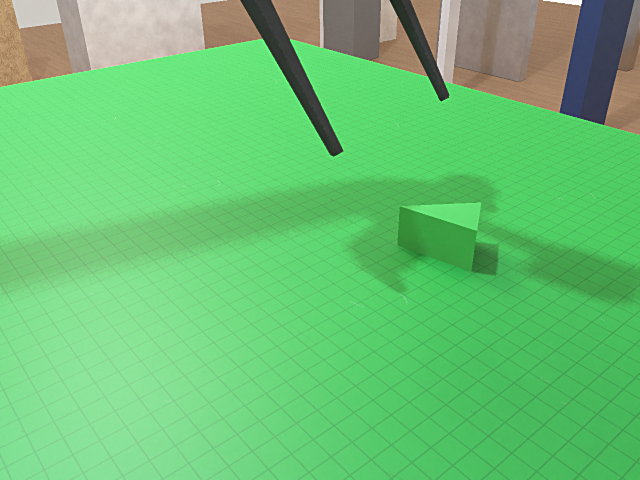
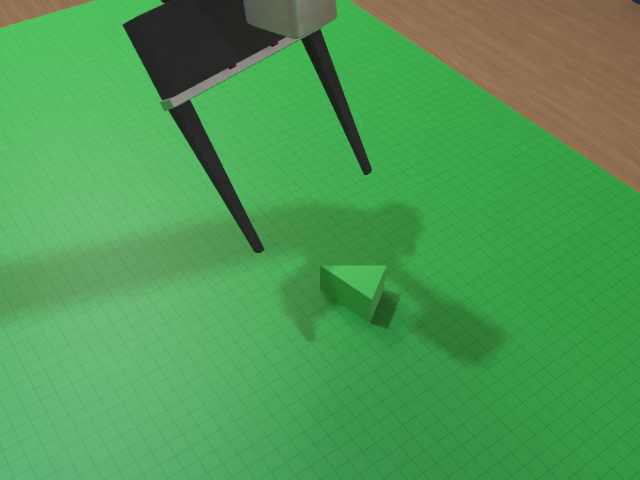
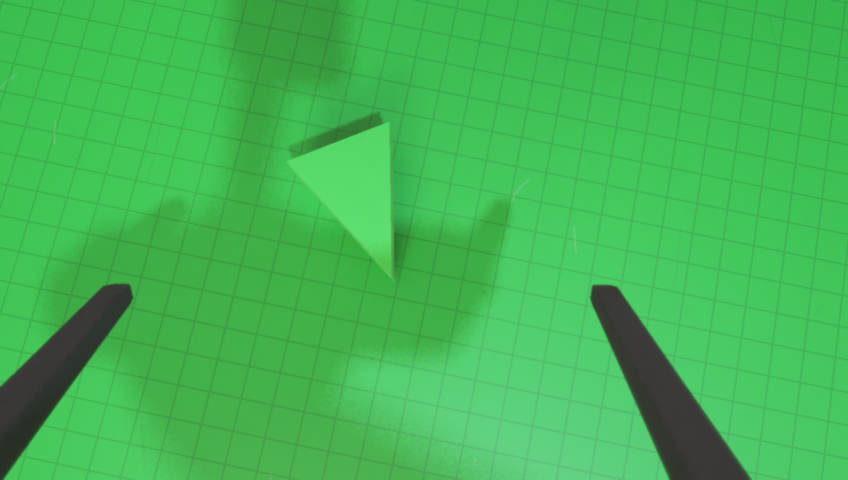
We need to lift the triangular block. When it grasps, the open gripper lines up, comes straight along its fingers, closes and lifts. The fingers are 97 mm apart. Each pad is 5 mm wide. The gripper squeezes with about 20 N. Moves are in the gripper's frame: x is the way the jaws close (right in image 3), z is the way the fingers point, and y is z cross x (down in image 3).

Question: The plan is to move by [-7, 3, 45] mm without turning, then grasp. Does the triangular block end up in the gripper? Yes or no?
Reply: No

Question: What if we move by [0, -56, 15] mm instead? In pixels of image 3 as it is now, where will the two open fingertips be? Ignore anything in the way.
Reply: [103, 0] and [609, 3]

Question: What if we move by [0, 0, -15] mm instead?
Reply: [100, 331] and [609, 332]
